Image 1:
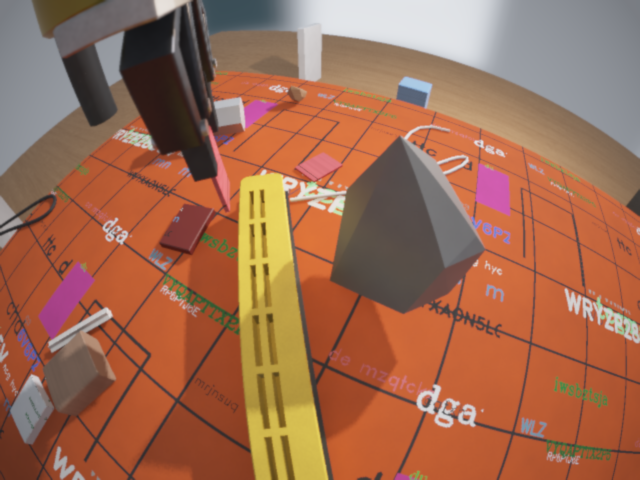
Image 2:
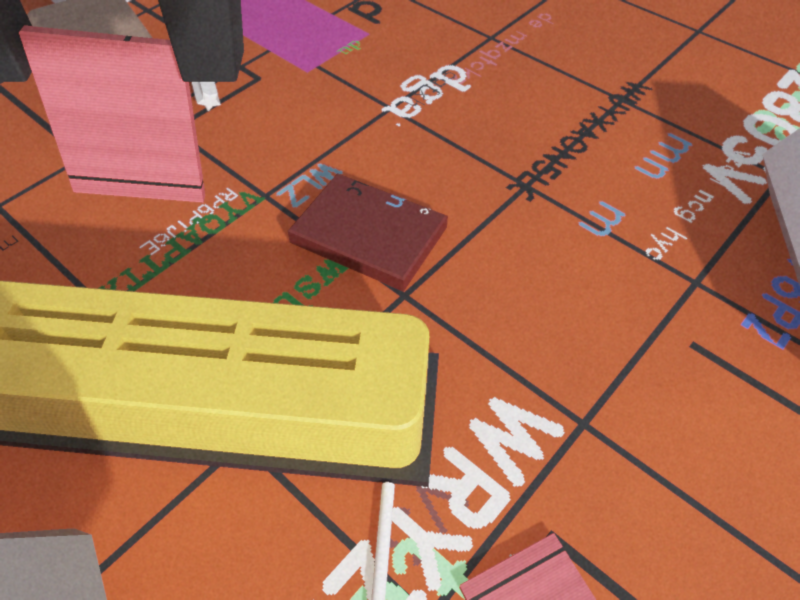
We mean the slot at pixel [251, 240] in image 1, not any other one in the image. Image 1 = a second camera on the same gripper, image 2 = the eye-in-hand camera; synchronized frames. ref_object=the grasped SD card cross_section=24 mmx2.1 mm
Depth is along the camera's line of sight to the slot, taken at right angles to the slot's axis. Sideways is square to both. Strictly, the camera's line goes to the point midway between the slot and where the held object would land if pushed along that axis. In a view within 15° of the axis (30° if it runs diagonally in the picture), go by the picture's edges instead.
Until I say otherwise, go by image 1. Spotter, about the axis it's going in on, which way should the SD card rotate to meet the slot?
Clockwise

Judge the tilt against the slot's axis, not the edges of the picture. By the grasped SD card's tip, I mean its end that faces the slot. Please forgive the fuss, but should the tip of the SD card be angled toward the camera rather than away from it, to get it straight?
No

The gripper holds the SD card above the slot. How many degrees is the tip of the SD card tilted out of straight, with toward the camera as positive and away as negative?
+7°

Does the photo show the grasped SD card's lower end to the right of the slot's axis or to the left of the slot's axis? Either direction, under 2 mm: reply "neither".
Left

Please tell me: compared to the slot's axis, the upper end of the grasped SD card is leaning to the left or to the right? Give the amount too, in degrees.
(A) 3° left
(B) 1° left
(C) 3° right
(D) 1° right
A

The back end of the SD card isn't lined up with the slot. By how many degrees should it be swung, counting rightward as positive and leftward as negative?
+3°
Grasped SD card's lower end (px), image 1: (227, 196)
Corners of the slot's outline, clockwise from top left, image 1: (248, 224), (254, 223), (255, 259), (249, 259)
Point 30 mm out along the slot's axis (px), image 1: (240, 203)
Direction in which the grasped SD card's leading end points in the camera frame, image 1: [0.10, 0.66, 0.74]
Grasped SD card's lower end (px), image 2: (140, 194)
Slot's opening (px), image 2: (182, 323)
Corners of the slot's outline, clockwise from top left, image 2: (131, 312), (237, 321), (234, 333), (126, 324)
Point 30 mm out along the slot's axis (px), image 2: (141, 236)
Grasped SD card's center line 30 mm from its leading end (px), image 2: (104, 48)
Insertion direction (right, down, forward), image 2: [0.00, 0.59, 0.81]
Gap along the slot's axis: 36.2 mm
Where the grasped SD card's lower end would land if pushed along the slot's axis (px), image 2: (189, 305)
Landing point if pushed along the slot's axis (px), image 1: (243, 241)
